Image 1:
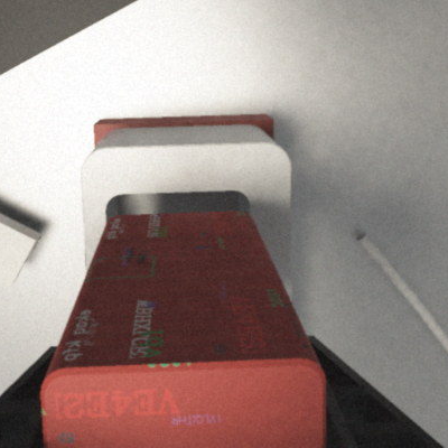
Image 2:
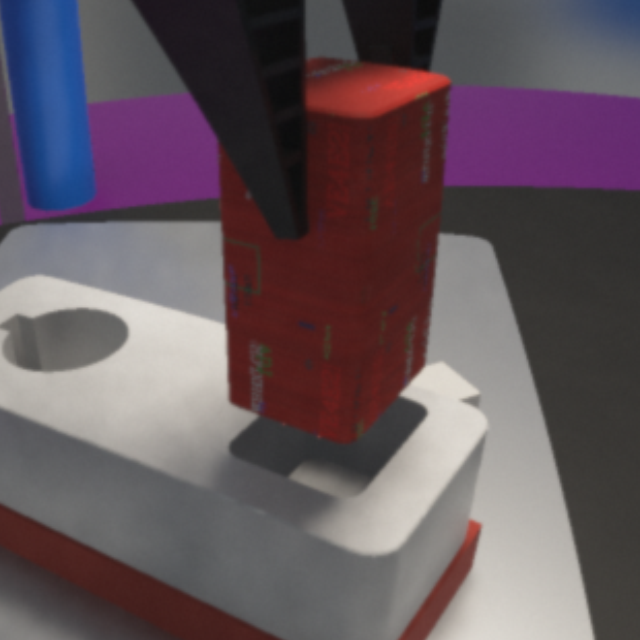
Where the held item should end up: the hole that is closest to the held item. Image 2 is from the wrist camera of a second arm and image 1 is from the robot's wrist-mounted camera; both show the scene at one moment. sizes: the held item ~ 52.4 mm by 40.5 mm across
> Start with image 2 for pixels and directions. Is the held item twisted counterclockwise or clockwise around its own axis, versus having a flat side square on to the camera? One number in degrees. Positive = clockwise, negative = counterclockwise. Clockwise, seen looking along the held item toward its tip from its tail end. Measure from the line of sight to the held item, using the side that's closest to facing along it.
27
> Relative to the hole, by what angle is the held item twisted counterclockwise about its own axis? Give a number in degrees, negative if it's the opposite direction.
0
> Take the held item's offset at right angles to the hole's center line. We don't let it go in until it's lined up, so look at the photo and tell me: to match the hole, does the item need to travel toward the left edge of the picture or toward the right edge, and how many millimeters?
Toward the right edge, 1.1 mm
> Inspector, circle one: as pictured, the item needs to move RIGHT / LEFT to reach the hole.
Right
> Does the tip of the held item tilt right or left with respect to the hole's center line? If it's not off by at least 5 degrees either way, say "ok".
ok
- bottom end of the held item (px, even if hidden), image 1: [181, 267]
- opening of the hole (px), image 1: [179, 247]
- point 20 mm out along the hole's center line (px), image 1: [179, 269]
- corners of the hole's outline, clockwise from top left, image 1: [104, 194], [250, 189], [251, 297], [109, 303]
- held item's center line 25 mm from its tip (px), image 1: [182, 301]
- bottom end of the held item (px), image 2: [330, 382]
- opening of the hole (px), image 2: [331, 427]
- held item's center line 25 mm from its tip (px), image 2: [333, 305]
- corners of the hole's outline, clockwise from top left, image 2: [219, 451], [313, 366], [434, 407], [353, 504]
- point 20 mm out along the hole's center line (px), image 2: [334, 371]
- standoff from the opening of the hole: 16.2 mm
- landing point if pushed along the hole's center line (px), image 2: [328, 427]
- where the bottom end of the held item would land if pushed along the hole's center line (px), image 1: [180, 249]
